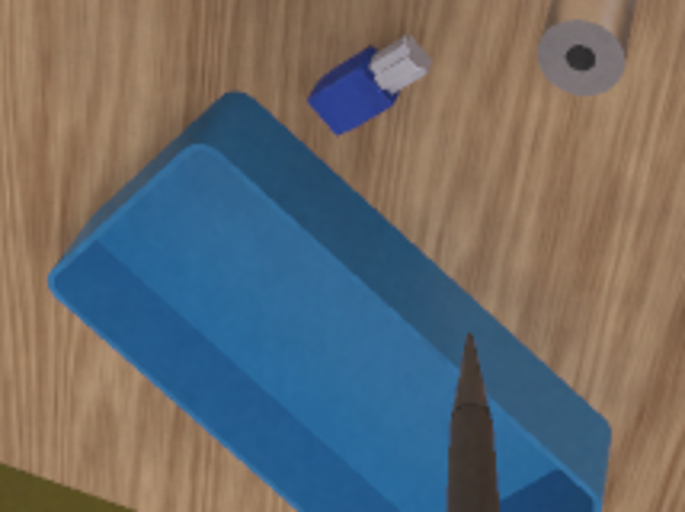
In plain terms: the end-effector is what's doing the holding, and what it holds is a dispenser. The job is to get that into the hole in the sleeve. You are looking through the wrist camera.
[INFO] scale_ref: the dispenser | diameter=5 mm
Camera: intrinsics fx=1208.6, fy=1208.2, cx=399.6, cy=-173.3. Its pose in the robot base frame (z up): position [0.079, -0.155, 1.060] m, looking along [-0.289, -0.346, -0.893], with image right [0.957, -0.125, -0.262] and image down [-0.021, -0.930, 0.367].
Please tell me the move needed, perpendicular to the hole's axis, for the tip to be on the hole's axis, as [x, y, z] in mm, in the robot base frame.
[8.4, 5.6, 0.0]

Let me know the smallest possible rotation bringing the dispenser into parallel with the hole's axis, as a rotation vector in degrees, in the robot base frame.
[32, -15, 0]

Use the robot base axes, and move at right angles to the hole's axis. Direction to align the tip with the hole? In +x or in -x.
+x

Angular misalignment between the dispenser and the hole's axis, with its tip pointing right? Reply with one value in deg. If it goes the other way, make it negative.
-4.5

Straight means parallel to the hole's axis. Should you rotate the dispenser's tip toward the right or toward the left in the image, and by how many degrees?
Toward the right, 4.5°

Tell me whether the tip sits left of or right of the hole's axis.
Left

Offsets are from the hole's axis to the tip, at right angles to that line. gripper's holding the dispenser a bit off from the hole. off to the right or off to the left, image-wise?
to the left

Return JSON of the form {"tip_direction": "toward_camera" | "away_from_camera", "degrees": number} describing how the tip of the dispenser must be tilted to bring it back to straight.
{"tip_direction": "toward_camera", "degrees": 34.5}

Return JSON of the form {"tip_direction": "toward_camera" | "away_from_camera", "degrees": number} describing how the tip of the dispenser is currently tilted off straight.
{"tip_direction": "away_from_camera", "degrees": 34.5}

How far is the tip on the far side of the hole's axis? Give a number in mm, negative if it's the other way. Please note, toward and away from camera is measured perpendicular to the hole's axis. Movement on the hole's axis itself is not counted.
7.7

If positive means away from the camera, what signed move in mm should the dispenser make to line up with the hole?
-7.7 mm

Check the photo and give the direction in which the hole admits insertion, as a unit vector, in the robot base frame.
[0.00, 0.00, -1.00]

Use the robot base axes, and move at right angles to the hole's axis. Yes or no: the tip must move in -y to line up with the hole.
No
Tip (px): (469, 336)
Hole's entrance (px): (580, 58)
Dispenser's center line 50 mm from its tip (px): (471, 435)
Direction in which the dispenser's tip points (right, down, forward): [0.05, 0.18, 0.98]
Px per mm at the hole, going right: 5.0
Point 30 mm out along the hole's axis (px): (559, 146)
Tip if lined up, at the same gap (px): (519, 312)
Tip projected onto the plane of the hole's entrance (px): (542, 79)
